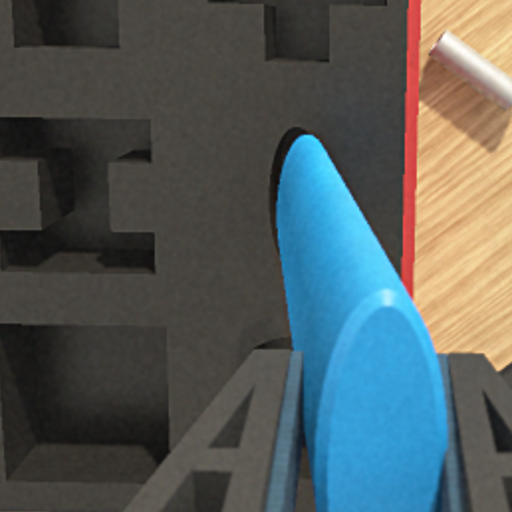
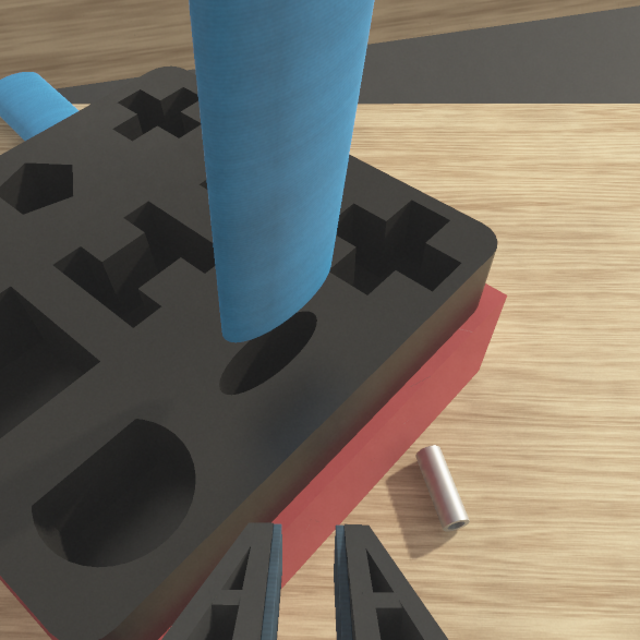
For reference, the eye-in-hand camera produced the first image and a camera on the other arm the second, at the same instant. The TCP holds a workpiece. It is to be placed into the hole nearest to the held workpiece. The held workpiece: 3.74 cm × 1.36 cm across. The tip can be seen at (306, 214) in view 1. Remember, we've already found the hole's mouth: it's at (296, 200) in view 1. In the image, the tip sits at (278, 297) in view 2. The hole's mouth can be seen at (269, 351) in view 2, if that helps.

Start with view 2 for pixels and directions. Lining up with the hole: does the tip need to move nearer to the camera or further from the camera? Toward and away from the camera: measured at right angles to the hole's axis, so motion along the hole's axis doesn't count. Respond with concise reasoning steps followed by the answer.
View 2: tip at (278, 297), hole at (269, 351)
View 1: tip at (306, 214), hole at (296, 200)
Let g be the gap along the axis, d the offset away from view 2's camera, and s the offset to the right in view 2
s ≈ 3.9 mm
In view 2 it looks 13.1 mm out along the axis: 0.62 g + 0.78 d - 0.01 s = 13.1
In view 1 it looks 3.4 mm across the axis (right is positive): -0.95 d + 0.31 s = 3.4
Solving: g = 24.1 mm, d = -2.3 mm
Answer: further
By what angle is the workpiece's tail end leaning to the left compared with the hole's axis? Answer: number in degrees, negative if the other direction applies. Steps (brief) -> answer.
Tip at (278, 297)
50 mm back along its center line: (286, 123)
If it were straight, that would be at (260, 104)
The difference has a component of 23.6 px to the right
At about 5.6 px/mm, that's 23.6 / 5.6 = 4.2 mm
Its tail end leans asin(4.2 / 50) = 5° that way, so its tip points to the left
Answer: -5
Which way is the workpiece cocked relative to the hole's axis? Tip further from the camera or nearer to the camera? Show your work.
If it were straight, the workpiece would be seen about 43° from end-on
It's seen about 37° from end-on
Its tail end leans 43 - 37 = 6° nearer to the camera, so its tip points further from the camera
Answer: further
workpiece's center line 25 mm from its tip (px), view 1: (314, 241)
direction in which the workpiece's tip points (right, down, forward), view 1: [-0.13, -0.21, 0.97]
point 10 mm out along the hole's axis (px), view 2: (266, 328)
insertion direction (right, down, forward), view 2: [0.02, 0.51, 0.86]
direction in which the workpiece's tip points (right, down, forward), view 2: [-0.07, 0.42, 0.90]
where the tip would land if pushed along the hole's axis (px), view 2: (284, 356)
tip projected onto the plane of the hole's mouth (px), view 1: (313, 195)
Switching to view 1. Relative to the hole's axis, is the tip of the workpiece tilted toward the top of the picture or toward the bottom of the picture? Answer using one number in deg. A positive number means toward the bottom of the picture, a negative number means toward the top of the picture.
-1
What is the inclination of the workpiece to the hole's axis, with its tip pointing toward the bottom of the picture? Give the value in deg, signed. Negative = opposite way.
-1
